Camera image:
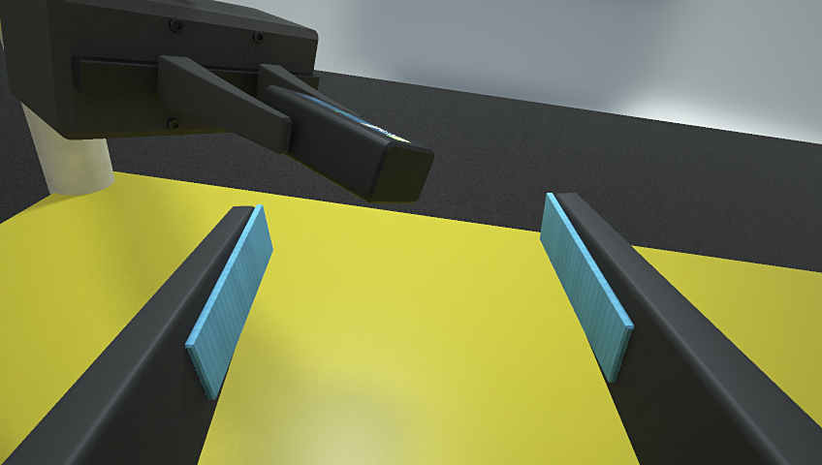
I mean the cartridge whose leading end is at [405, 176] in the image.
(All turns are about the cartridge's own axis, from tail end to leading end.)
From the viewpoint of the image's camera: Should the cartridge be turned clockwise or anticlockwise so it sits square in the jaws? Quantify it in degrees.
10.6° anticlockwise
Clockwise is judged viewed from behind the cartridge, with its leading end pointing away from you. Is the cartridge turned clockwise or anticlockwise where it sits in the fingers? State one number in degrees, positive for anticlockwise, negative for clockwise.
10.6
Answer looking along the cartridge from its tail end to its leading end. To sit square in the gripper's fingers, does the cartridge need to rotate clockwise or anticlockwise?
Clockwise
